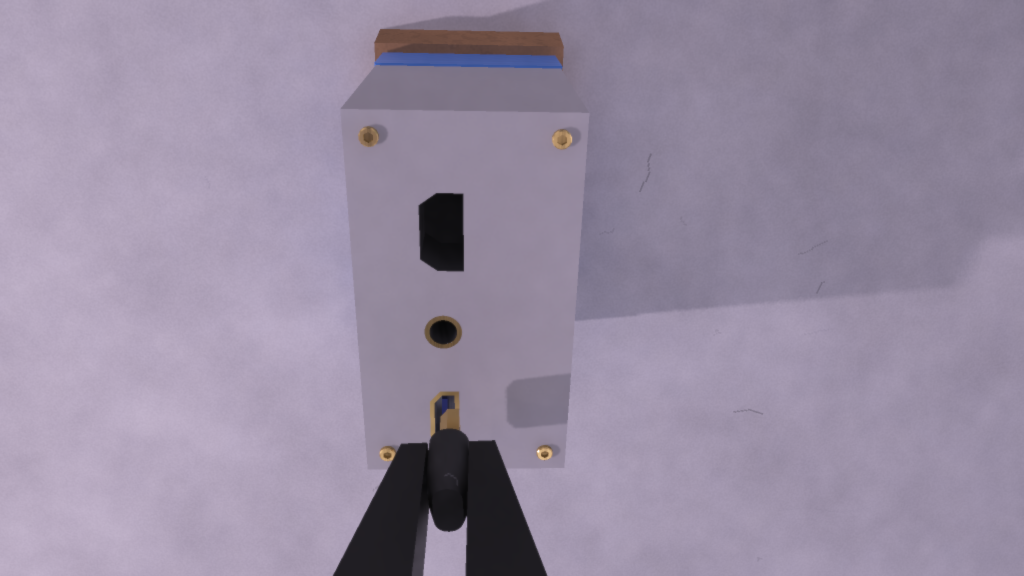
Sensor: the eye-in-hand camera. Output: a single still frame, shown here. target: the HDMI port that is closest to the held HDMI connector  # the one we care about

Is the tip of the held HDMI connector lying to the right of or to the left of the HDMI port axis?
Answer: right
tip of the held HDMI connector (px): (451, 432)
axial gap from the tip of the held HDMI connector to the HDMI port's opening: 9 mm
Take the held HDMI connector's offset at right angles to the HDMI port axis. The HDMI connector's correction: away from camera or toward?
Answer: Away from the camera.
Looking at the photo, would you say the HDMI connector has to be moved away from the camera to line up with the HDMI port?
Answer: Yes
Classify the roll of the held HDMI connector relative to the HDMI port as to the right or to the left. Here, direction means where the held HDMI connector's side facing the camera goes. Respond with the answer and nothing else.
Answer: left
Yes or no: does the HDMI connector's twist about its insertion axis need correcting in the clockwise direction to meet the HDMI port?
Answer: Yes
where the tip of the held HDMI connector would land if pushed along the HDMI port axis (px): (452, 411)
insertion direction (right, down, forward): [-0.04, -0.43, 0.90]
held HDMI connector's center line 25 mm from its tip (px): (448, 505)
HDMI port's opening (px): (444, 419)
